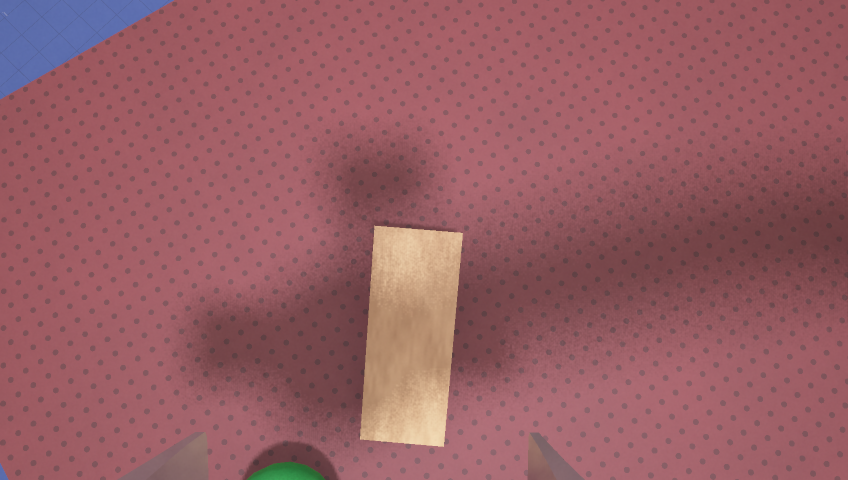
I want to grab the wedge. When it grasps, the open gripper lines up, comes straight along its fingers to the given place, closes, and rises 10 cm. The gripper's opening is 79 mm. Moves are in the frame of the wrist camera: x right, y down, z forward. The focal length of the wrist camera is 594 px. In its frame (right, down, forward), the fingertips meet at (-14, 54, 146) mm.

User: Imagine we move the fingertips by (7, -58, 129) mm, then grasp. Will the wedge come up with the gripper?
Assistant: Yes.

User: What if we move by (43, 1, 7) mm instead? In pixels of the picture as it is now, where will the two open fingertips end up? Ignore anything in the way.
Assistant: (383, 453) and (690, 454)

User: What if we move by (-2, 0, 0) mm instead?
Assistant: (198, 457) and (518, 458)

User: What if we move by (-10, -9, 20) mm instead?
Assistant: (197, 400) and (478, 401)

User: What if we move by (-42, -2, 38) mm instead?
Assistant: (117, 405) and (371, 405)
